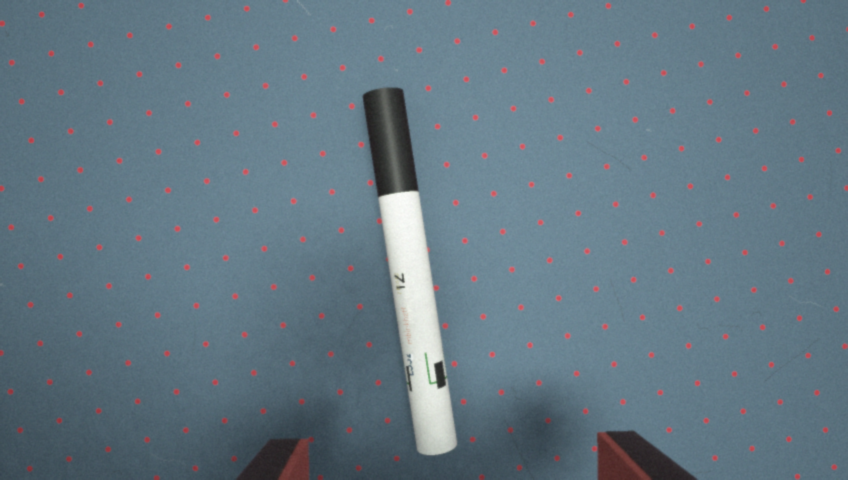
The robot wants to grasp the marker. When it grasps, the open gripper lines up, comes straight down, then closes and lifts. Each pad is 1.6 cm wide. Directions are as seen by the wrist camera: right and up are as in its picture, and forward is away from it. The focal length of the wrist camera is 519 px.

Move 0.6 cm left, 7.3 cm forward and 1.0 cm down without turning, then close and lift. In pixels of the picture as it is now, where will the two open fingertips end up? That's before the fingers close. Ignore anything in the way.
(335, 413) and (521, 408)

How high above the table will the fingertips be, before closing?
0.6 cm

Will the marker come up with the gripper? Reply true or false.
true
